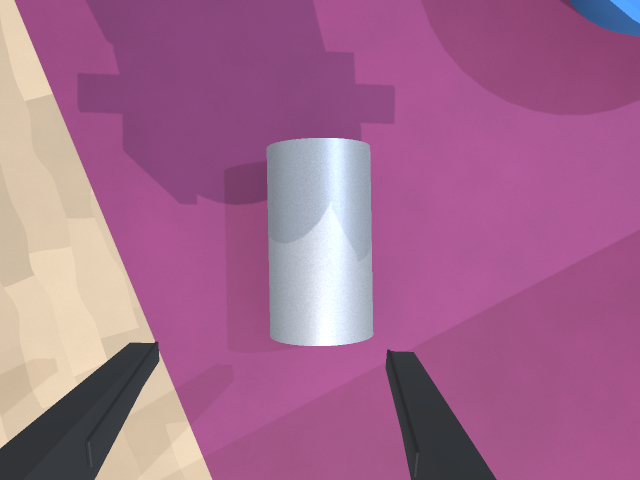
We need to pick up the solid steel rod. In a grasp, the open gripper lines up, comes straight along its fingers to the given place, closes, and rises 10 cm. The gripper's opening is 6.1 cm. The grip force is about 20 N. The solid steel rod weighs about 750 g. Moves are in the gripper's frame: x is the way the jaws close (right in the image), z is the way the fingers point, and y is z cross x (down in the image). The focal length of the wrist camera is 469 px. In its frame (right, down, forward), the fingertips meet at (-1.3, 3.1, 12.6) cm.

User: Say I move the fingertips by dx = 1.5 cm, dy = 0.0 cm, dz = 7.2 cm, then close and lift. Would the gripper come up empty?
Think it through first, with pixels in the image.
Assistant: Open fingertips: (251, 266) and (398, 271)
Their height above the table: 1.1 cm
Way in: clear.
The fingers overlap it by 3.1 cm from their tips.
Width at the pads: 4.0 cm
Once gripped, the pads press on it about 5° from head-on.
Weight: about 750 g
Center of mass: (320, 241)
The pads can hold that.
Answer: No.
